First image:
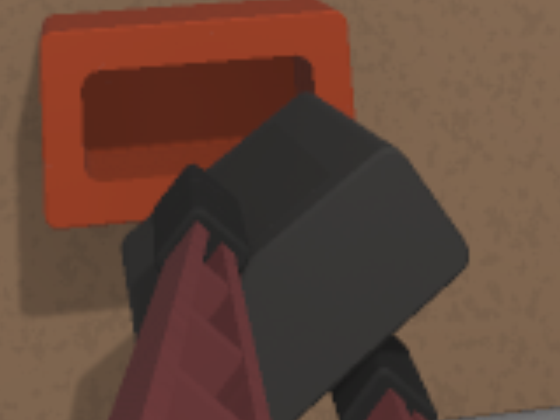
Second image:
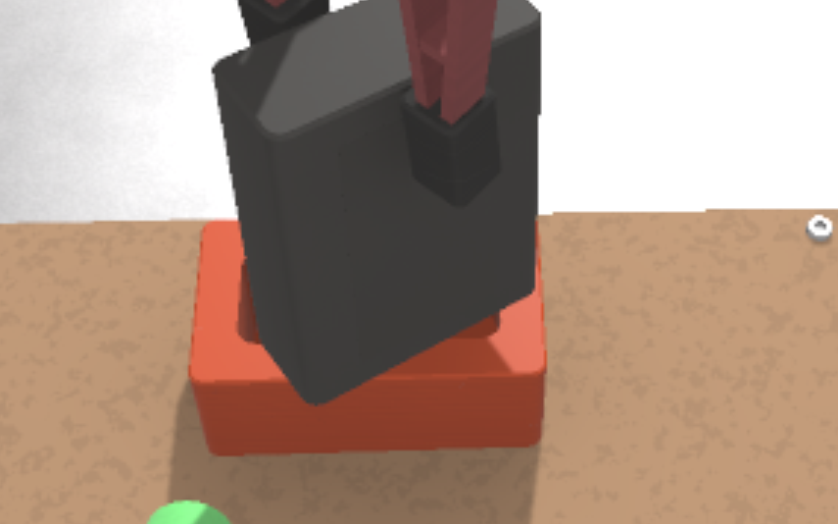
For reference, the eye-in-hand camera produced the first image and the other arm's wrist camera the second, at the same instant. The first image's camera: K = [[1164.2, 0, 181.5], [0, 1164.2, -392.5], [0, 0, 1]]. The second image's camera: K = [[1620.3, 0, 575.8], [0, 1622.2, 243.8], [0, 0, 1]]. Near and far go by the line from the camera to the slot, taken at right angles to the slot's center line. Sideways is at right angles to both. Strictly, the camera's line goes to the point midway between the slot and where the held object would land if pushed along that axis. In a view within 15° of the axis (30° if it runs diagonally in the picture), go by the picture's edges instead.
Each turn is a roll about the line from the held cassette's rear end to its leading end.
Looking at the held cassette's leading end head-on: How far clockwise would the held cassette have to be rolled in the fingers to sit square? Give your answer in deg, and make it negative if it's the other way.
15
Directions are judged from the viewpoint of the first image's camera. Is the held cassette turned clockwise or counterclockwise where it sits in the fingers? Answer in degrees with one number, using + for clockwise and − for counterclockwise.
15
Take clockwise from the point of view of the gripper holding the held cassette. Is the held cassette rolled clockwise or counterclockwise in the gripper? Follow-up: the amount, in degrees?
Clockwise, 15 degrees
